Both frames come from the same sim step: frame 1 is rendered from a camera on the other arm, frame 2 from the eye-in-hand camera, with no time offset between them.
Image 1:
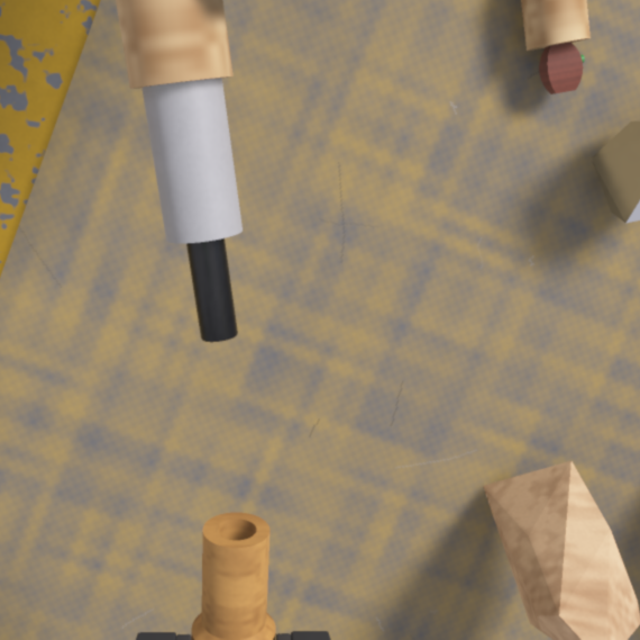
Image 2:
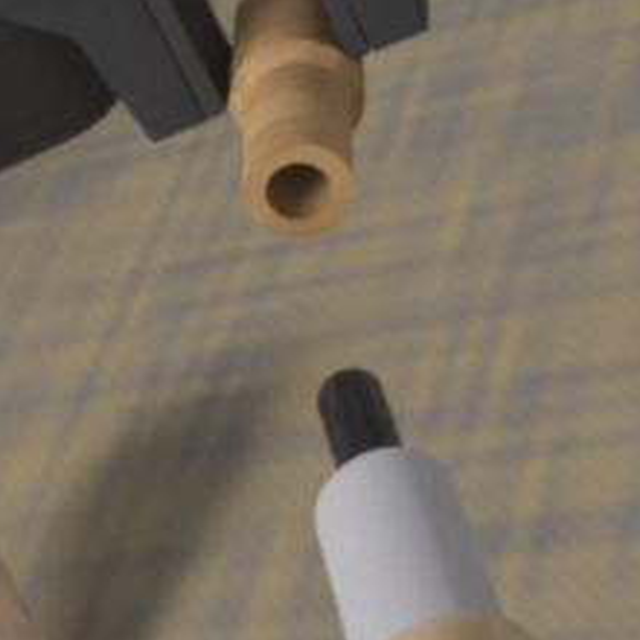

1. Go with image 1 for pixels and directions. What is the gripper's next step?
Tilt the grasped part's tail end 9.1° right and 2.2° to the near side, pivoting on its tip. Shift the grasped part 3.0 mm right and 2.6 mm to the near side. Then guide it straight in.

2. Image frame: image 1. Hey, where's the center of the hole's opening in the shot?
(236, 529)

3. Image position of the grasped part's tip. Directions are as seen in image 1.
(219, 336)

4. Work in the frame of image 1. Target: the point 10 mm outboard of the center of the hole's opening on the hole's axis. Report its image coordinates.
(238, 468)

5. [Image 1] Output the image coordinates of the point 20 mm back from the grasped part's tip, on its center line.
(198, 195)

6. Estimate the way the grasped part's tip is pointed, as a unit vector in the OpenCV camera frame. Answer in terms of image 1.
[0.12, 0.96, 0.26]

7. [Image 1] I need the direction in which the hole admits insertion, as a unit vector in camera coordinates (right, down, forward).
[-0.05, 0.96, 0.29]

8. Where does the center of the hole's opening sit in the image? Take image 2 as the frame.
(298, 191)

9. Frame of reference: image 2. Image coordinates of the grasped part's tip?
(349, 395)

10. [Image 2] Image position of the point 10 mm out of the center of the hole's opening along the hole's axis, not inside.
(299, 252)

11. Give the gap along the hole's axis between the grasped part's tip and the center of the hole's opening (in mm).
29.1

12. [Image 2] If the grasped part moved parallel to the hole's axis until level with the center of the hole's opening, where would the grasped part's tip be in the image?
(341, 200)

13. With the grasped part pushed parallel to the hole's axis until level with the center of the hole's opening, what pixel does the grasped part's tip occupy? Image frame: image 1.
(216, 520)
